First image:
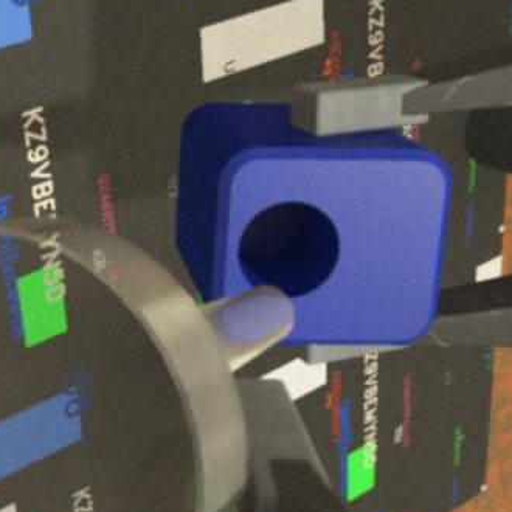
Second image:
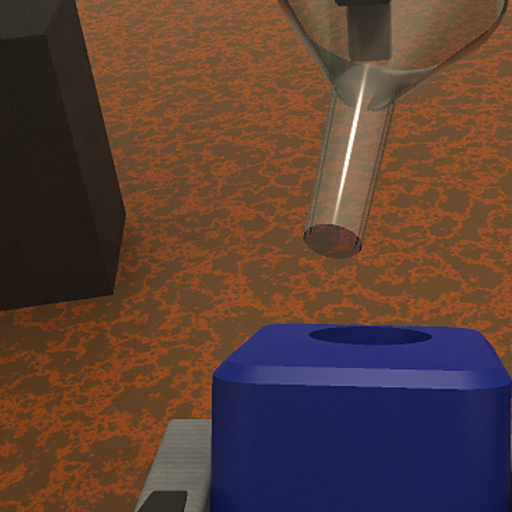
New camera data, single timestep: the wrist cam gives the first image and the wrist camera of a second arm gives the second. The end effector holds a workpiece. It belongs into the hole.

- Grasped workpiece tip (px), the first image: [267, 313]
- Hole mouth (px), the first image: [288, 250]
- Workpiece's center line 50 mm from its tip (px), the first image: [111, 390]
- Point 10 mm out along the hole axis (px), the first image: [304, 270]
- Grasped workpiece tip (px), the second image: [332, 241]
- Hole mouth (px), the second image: [370, 335]
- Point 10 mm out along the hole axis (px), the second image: [371, 268]
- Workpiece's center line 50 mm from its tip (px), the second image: [378, 26]
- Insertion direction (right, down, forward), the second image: [-0.02, 1.00, 0.02]
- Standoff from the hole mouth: 13.5 mm
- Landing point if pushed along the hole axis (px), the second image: [331, 327]
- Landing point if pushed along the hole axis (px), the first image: [248, 283]

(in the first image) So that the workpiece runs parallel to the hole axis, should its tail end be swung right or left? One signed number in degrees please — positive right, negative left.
37

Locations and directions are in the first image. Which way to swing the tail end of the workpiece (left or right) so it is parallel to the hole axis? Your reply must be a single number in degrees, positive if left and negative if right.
-37

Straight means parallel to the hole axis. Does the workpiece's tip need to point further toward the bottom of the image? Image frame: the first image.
No

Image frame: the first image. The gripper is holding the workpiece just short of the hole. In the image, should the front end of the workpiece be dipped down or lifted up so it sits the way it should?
up

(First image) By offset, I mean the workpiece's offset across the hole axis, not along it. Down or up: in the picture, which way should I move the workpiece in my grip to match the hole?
up

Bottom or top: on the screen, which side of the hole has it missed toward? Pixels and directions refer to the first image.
bottom

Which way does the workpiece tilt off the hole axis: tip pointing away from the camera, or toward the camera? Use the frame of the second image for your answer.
Toward

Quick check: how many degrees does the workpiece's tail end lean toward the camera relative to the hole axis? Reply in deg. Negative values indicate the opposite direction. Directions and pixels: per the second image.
-37
